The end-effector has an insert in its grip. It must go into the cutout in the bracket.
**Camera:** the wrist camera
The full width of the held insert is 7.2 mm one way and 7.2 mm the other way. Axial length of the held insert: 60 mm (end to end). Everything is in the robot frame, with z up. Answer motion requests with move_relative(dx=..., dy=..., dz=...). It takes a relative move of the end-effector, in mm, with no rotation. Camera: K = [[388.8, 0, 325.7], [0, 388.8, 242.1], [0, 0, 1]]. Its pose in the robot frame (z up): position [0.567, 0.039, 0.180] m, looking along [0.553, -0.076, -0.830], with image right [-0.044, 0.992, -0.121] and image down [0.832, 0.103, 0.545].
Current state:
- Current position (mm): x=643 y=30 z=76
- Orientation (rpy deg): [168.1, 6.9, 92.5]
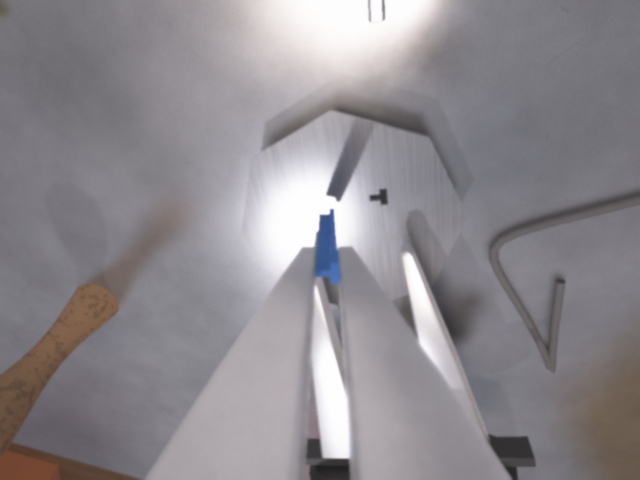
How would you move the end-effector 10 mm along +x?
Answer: move_relative(dx=10, dy=0, dz=0)
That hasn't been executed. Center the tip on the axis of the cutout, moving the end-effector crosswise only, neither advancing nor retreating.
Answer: move_relative(dx=-7, dy=22, dz=0)
